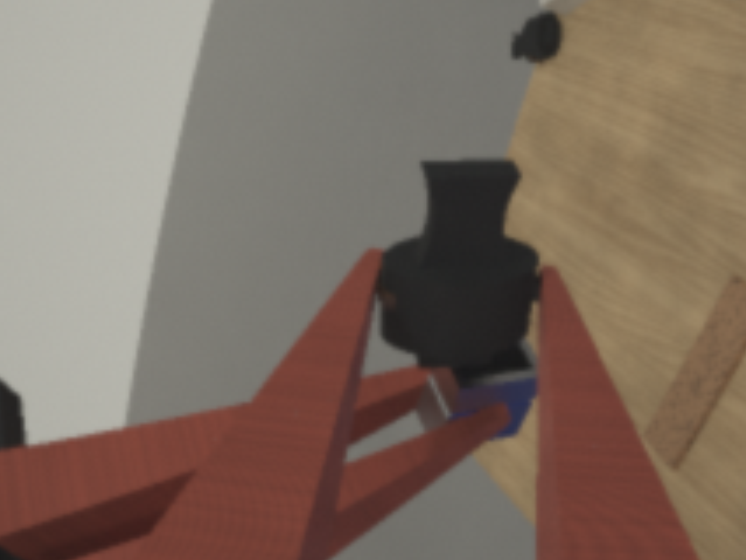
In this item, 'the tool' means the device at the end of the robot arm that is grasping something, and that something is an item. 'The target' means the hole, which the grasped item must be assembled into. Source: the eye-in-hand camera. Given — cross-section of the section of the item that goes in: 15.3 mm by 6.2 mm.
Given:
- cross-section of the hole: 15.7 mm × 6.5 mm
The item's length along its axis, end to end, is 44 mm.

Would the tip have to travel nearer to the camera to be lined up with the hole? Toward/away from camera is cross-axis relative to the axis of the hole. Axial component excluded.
no
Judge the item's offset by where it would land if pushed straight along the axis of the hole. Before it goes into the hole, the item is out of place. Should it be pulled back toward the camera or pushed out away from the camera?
Pushed out
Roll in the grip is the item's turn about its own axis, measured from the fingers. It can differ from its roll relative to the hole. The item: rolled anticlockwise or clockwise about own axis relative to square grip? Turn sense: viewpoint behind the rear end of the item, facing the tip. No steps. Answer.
anticlockwise
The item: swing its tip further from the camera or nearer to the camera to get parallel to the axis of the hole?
further
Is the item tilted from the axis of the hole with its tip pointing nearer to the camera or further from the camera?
nearer
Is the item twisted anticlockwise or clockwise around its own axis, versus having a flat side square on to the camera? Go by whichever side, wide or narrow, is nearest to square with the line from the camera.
anticlockwise
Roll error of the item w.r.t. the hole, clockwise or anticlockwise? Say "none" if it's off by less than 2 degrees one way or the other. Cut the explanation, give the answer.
clockwise
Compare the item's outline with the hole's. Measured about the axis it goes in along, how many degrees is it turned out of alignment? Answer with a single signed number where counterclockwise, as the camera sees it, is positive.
-12 degrees
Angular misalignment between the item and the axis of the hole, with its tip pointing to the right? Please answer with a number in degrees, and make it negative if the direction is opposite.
13
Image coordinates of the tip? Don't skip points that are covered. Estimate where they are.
(452, 357)
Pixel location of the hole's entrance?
(493, 361)
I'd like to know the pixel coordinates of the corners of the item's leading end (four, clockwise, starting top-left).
(414, 351), (483, 346), (489, 364), (419, 369)
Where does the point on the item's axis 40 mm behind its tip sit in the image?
(469, 186)
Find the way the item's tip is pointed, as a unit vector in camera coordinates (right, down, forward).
[-0.09, 0.88, 0.47]
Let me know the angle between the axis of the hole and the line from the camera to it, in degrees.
44 degrees
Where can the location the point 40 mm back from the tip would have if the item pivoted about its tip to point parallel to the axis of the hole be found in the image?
(508, 213)
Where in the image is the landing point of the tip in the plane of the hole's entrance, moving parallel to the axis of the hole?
(448, 366)
